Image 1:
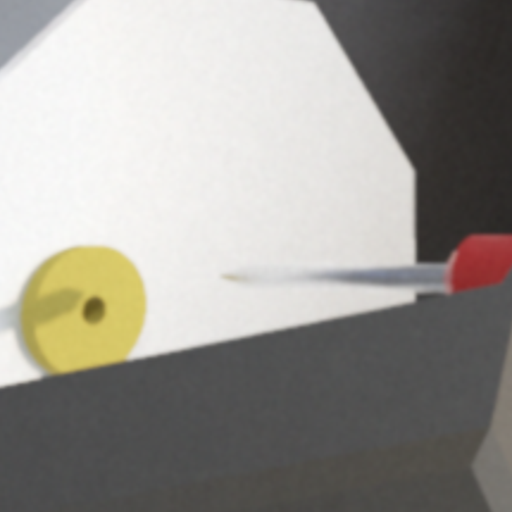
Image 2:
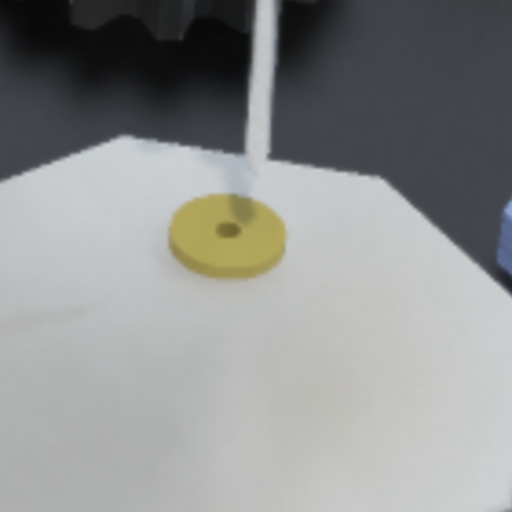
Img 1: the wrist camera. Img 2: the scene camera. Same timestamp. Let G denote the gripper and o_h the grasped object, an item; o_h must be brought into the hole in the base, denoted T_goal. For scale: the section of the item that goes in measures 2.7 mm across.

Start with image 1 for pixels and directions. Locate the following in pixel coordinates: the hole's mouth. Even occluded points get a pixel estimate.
(94, 310)

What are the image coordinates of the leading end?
(220, 275)

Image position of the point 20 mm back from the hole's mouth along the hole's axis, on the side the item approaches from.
(241, 310)

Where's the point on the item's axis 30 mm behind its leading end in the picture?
(464, 278)

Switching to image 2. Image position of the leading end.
(255, 176)

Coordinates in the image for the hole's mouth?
(227, 230)

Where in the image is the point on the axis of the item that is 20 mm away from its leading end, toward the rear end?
(264, 41)

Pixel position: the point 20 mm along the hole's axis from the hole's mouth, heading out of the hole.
(240, 97)

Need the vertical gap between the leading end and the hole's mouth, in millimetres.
12.5 mm

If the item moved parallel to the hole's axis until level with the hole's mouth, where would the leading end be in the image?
(247, 259)

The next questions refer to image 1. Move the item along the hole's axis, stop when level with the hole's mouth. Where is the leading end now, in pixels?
(132, 277)

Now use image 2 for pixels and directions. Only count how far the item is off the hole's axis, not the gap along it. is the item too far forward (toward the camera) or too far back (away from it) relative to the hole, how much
too far forward, 5.2 mm

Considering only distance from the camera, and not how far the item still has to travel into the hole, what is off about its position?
It is too close to the camera

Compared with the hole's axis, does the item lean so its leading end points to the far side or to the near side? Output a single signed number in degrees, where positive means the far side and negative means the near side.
1

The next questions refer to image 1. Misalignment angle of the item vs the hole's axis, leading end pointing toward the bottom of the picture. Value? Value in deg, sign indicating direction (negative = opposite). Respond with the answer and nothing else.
-1

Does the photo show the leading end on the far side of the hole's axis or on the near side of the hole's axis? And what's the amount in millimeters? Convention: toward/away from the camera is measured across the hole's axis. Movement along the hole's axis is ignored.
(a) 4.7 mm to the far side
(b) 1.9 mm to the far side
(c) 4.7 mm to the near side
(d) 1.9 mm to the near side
a

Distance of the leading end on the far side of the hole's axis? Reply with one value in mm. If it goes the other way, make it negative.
4.7
